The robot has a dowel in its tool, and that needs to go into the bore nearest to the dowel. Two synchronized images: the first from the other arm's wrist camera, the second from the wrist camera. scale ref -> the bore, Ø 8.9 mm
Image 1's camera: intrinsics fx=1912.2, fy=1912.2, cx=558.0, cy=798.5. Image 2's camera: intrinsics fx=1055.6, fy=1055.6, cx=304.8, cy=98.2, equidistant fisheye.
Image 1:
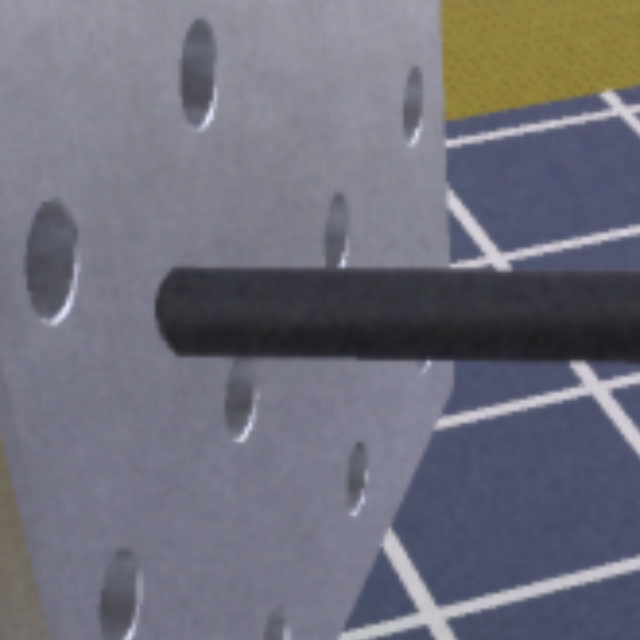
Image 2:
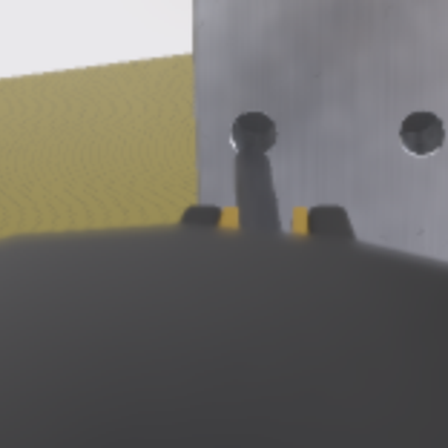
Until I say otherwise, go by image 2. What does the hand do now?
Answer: Swing the dowel's rear end 3 degrees left and 5 degrees away from the camera, pivoting on its tip. Move the dowel 3.2 mm towards the camera. Then push it straight in.
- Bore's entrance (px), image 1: x=53, y=261
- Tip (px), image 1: x=166, y=312
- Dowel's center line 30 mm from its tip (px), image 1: x=552, y=316
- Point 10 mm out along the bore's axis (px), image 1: x=177, y=276
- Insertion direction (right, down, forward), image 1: [-0.98, -0.15, 0.14]
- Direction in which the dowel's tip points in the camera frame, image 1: [-0.99, -0.05, 0.15]
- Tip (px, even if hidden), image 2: x=251, y=162
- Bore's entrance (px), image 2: x=253, y=133
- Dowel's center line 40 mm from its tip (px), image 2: x=257, y=220
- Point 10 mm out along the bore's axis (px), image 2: x=251, y=148
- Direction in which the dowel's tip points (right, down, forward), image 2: [-0.07, -0.16, 0.98]
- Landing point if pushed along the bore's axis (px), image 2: x=253, y=149
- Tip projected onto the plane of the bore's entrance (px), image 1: x=60, y=299
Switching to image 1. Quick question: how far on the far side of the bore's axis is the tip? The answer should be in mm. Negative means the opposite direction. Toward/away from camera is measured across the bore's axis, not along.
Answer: 1.7
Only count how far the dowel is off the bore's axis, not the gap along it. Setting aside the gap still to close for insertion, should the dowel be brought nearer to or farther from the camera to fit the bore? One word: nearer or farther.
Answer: nearer
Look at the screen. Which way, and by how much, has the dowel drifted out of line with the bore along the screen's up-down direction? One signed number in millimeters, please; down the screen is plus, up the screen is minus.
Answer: +2.7 mm
